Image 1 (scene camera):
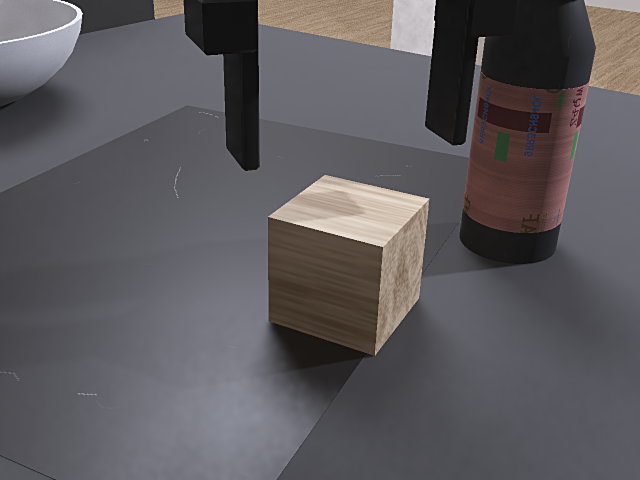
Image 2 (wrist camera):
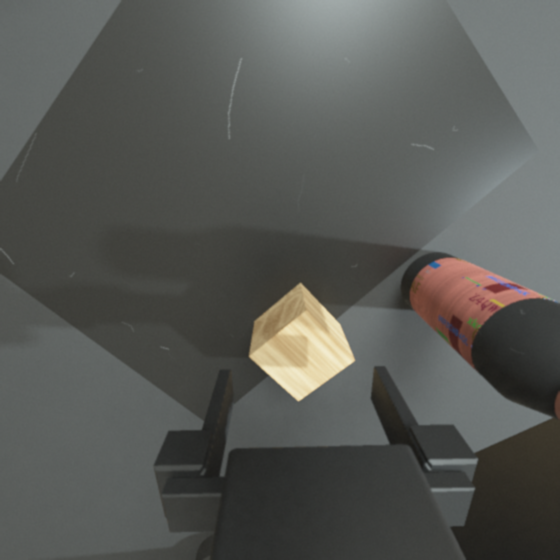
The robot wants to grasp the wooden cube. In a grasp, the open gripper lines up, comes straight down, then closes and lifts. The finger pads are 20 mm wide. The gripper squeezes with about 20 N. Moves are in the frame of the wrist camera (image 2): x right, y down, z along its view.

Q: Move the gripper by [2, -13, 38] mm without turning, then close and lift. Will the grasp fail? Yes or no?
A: No
